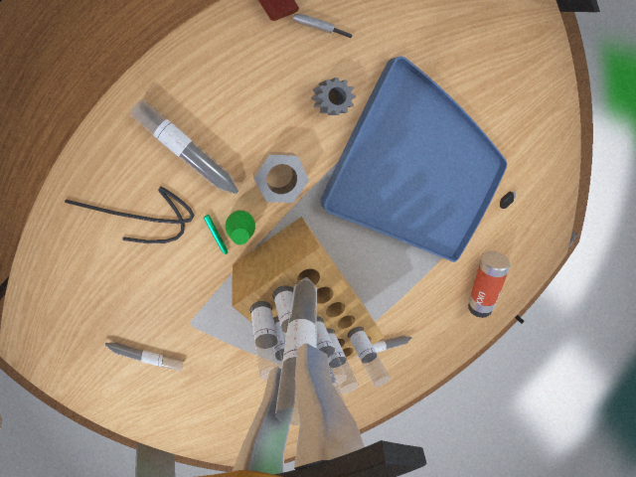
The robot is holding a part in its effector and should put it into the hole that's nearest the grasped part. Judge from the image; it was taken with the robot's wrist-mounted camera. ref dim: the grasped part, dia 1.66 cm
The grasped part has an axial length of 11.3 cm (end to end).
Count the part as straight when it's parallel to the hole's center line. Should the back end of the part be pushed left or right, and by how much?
Right, 13.6°

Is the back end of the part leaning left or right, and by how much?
Left, 13.6°

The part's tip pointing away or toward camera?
away

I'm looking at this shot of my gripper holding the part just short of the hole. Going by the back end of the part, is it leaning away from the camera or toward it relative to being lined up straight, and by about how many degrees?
Toward the camera, 10.8°

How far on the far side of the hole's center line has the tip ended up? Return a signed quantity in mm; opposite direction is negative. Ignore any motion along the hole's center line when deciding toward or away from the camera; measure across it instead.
-0.7

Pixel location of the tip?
(306, 279)

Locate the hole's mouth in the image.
(308, 278)

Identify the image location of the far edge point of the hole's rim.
(312, 286)

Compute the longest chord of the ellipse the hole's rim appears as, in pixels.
24

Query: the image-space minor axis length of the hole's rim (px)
18

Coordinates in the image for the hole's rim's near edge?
(305, 269)

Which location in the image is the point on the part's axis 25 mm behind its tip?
(304, 298)

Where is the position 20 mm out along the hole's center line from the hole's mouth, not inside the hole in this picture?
(315, 294)

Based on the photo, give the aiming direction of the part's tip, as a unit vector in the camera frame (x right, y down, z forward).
[0.00, -0.38, 0.93]

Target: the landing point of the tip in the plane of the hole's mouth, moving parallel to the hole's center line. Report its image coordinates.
(306, 278)
